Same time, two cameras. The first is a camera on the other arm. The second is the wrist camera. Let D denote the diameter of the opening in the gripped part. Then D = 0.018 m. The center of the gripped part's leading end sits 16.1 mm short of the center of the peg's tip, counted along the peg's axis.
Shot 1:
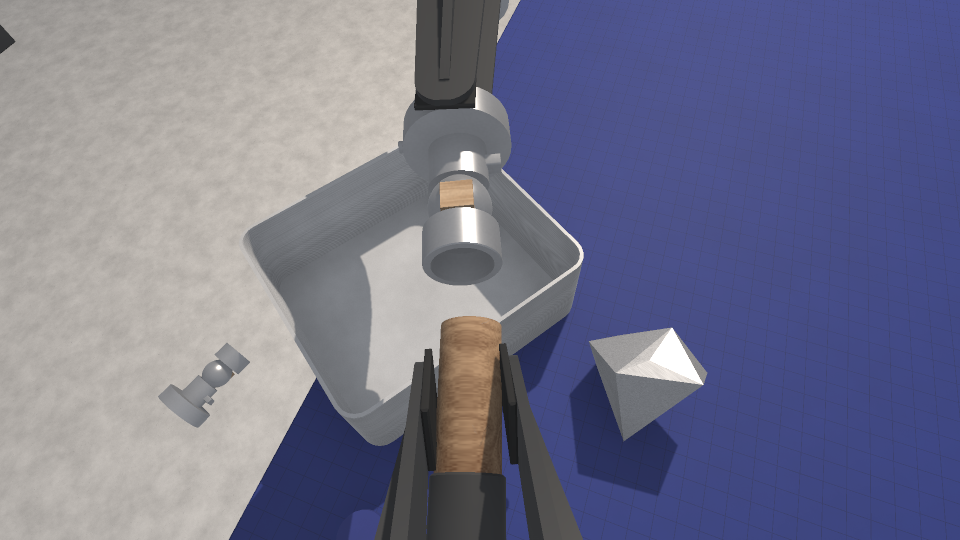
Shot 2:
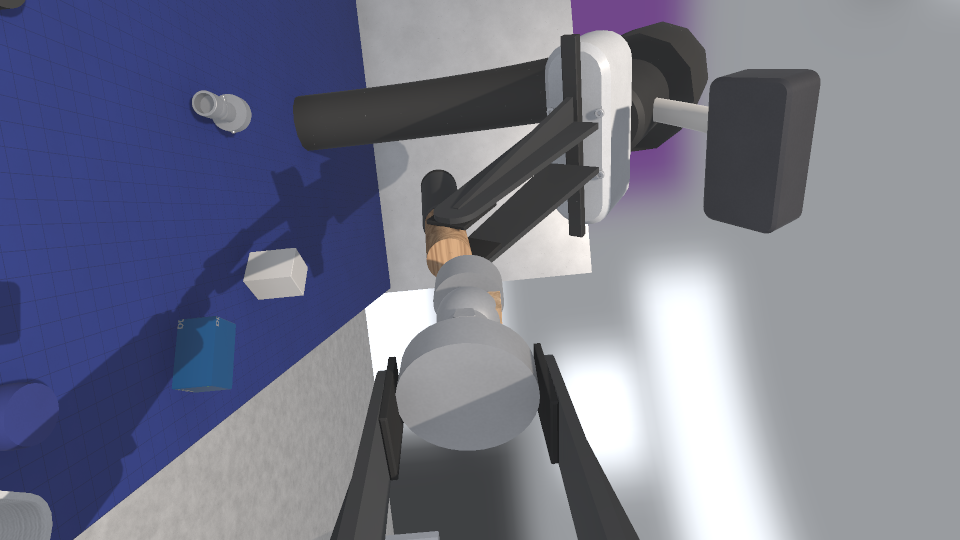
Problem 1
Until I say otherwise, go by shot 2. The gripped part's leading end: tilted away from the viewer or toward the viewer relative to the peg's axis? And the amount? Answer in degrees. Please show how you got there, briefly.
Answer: If it were straight, the gripped part would be seen about 27° from end-on
It's seen about 31° from end-on
Its back end leans 31 - 27 = 4° away from the viewer, so its leading end points toward the viewer
Answer: toward, 4°

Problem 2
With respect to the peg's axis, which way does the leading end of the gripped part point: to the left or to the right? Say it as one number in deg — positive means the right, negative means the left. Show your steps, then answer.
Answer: Leading end at [468, 283]
50 mm back along its center line: [467, 386]
If it were straight, that would be at [487, 371]
The difference has a component of 21.9 px to the left
At about 3.98 px/mm, that's 21.9 / 3.98 = 5.5 mm
Its back end leans asin(5.5 / 50) = 6° that way, so its leading end points to the right
Answer: 6

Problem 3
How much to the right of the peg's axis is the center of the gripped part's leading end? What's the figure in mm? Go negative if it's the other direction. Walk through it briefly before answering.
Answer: Leading end at [468, 283], peg at [449, 260]
Gap along the axis ≈ 16.1 mm
Pushed straight on, it lands at [464, 264]
Its miss has a component of 14.0 px to the right
Scale that way ≈ 2.75 px/mm
Offset = 14.0 / 2.75 = 5.1 mm
Answer: 5.1

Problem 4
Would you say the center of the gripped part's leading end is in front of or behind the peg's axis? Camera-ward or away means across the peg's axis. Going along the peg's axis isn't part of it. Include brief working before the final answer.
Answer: Shot 2: leading end at [468, 283], peg at [449, 260]
Shot 1: leading end at [462, 265], peg at [471, 326]
Let g be the gap along the axis, d the offset away from shot 2's camera, and s the offset to the right in shot 2
s ≈ 5.1 mm
In shot 2 it looks 8.8 mm out along the axis: 0.4 g + 0.91 d - 0.03 s = 8.8
In shot 1 it looks 16.8 mm out along the axis: 0.94 g - 0.01 d + 0.33 s = 16.8
Solving: g = 16.1 mm, d = 2.8 mm
Answer: behind
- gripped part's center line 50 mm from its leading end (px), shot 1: [456, 138]
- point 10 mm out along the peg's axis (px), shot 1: [472, 293]
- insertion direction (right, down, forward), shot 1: [-0.02, 0.90, -0.43]
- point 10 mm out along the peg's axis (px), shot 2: [451, 271]
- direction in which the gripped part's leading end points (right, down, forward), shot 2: [-0.01, -0.50, 0.87]
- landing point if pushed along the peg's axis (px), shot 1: [460, 320]
